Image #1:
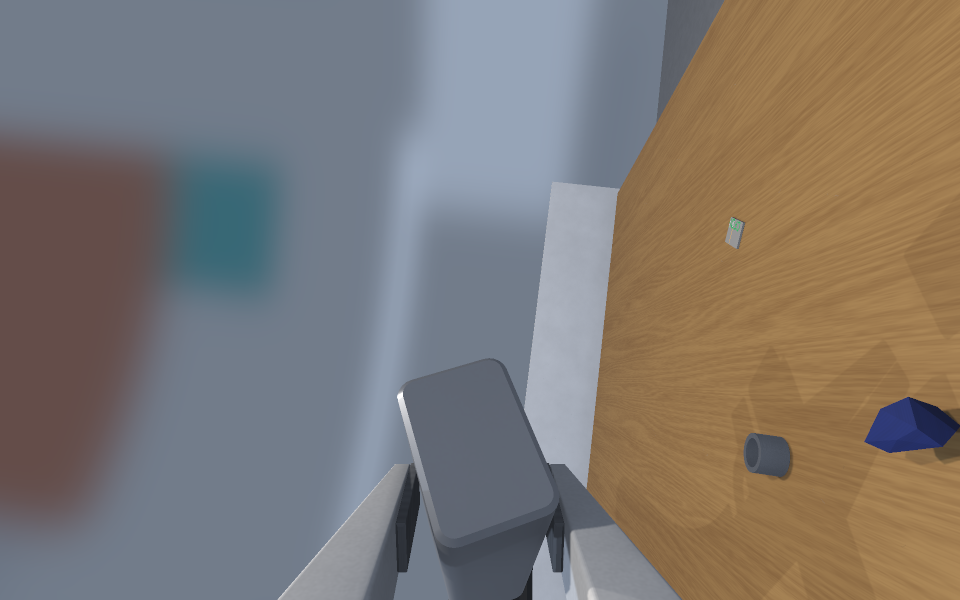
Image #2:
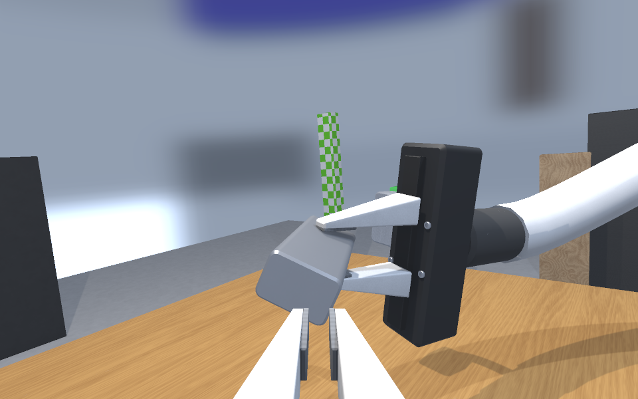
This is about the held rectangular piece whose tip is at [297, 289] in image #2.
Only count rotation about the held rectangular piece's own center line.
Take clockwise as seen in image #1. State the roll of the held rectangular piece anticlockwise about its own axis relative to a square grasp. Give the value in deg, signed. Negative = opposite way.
19
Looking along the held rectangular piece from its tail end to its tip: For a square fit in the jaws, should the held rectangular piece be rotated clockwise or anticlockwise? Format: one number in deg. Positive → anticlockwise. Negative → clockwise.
-19
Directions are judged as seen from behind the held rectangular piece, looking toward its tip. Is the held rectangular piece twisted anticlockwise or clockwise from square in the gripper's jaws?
Anticlockwise
